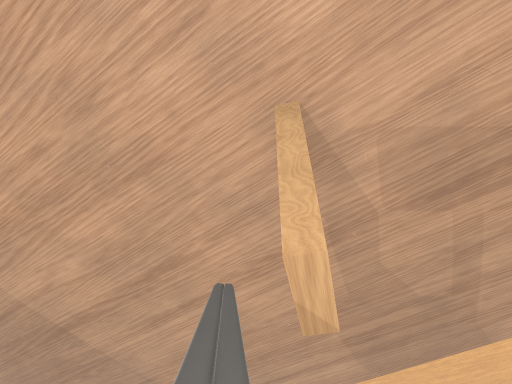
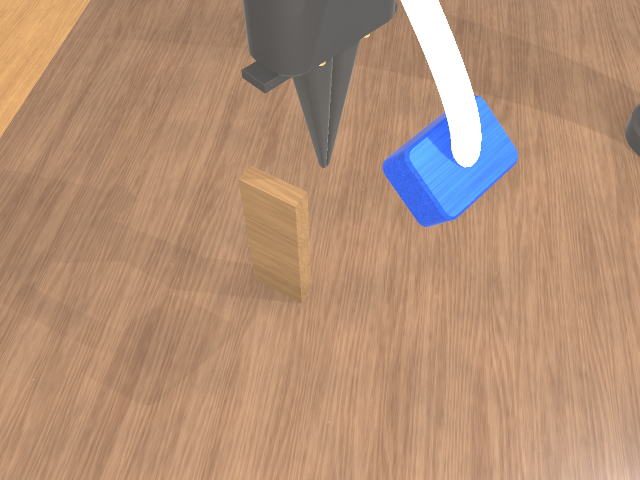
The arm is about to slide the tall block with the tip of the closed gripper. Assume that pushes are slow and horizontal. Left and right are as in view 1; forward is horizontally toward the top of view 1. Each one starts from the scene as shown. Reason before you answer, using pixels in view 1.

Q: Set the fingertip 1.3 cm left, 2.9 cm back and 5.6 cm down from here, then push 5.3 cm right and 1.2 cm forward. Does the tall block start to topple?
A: Center of mass: (300, 195)
Path: (211, 231) to (323, 213)
The push is 7.7 cm up, and the edge of the base is 0.7 cm past the center of mass.
Tipping takes table friction over about 0.1, and most tables have more.
Answer: Yes

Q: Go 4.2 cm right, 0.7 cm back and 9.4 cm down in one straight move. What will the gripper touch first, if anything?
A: Path of the gripper's tip: (224, 287) to (321, 153)
Height above the table: 13.3 cm to 4.0 cm
After 3.1 cm, a finger hits the tall block at (284, 260).
Answer: The tall block
